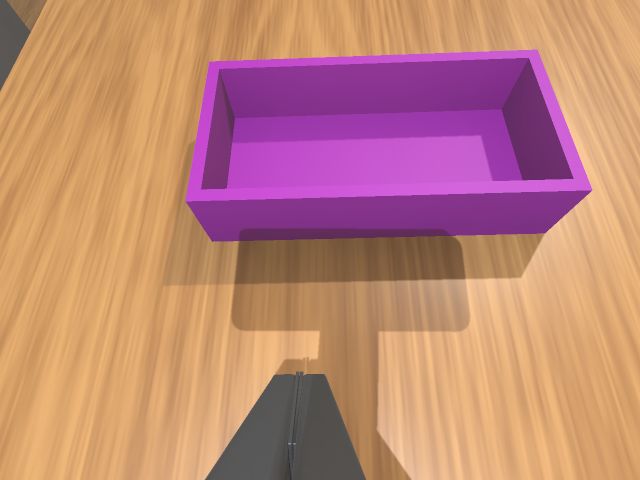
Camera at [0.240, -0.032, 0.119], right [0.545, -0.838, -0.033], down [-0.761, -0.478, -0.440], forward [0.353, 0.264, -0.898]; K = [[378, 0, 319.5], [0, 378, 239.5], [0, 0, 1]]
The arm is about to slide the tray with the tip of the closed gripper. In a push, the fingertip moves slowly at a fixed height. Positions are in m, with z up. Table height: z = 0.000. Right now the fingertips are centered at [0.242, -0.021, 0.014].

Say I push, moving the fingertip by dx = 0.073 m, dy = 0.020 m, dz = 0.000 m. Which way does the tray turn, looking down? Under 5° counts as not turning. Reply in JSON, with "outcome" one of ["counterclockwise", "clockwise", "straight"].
{"outcome": "straight"}

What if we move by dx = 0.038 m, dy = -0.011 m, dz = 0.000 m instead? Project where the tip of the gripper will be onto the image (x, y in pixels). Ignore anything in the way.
[407, 290]
